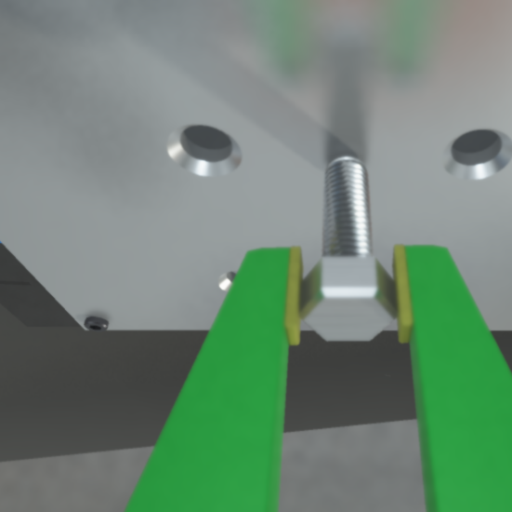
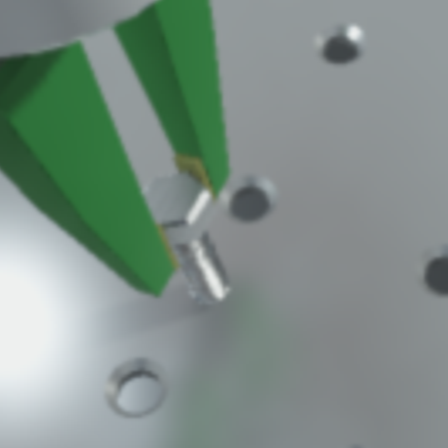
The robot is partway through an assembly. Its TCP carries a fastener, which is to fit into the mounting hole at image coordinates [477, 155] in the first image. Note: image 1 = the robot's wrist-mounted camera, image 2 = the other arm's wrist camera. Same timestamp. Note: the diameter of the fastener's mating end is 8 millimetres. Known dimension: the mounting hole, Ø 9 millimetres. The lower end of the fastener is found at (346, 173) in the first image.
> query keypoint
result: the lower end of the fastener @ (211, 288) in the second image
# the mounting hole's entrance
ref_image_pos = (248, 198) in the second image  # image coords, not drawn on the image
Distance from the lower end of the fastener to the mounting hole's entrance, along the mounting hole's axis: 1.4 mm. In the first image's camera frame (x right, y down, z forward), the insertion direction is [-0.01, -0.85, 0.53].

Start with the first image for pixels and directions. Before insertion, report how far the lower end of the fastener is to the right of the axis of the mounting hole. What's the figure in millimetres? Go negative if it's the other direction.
-23
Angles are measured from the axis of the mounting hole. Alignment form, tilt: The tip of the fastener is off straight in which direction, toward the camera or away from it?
The tip is off straight by 8° away from the camera.
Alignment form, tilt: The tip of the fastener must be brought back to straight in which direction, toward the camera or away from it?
The tip must be brought back 8° toward the camera.
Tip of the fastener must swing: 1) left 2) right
2
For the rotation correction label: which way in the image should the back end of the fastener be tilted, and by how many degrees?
Left, 2°
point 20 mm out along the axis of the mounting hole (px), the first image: (495, 250)
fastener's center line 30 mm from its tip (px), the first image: (348, 312)
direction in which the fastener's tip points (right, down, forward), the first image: [-0.03, -0.76, 0.65]
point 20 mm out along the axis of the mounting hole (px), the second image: (239, 145)
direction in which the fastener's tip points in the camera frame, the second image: [0.14, 0.65, 0.74]
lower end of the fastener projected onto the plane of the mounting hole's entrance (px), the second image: (212, 291)
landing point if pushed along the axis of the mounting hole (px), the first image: (346, 167)
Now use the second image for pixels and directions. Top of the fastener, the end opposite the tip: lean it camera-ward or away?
Camera-ward
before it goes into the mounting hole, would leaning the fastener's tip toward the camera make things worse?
yes
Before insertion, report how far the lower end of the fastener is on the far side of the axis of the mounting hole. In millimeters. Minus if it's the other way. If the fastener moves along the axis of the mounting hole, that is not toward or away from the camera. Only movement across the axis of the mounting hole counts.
-20
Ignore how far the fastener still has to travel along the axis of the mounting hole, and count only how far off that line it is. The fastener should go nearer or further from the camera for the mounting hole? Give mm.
Further, 20 mm.
